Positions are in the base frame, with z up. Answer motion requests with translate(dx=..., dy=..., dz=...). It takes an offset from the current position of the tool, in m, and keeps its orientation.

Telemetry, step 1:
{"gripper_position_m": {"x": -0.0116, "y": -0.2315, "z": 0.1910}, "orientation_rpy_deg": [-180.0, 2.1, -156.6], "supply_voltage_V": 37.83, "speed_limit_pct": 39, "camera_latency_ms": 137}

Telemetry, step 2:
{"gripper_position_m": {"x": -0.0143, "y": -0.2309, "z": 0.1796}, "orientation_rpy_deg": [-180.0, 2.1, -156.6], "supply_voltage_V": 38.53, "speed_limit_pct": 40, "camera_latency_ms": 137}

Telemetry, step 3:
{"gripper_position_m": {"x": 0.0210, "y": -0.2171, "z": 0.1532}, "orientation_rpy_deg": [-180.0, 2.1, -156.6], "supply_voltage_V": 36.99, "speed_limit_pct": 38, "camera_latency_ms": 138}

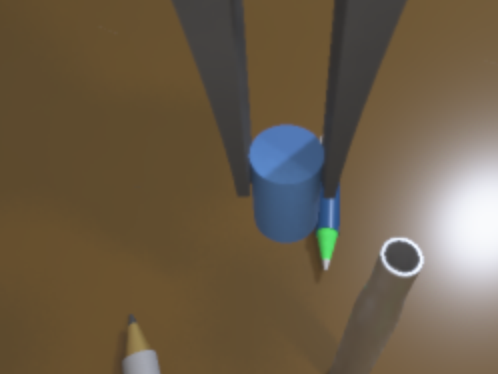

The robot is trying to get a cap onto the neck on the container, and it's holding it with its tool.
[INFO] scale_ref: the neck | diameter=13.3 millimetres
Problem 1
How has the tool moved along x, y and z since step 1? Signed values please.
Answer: {"x": 0.0326, "y": 0.0144, "z": -0.0378}
